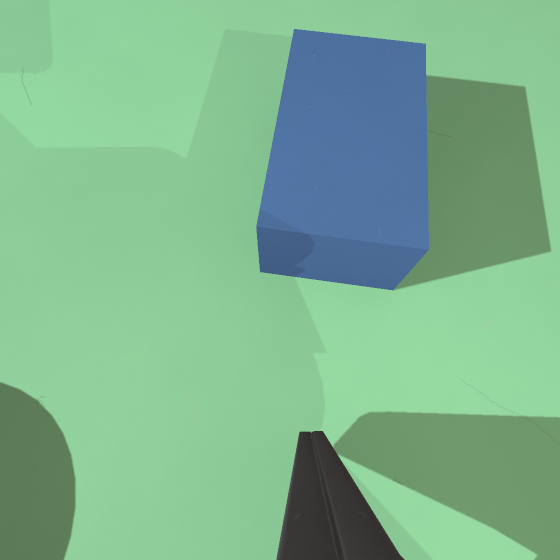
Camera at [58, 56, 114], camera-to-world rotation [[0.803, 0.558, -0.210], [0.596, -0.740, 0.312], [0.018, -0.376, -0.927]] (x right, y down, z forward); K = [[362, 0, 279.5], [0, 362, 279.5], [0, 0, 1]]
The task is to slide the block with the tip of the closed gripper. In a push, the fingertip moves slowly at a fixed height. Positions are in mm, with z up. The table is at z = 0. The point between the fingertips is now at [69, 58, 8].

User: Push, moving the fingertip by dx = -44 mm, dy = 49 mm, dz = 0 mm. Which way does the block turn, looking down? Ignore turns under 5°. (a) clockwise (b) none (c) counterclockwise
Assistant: a
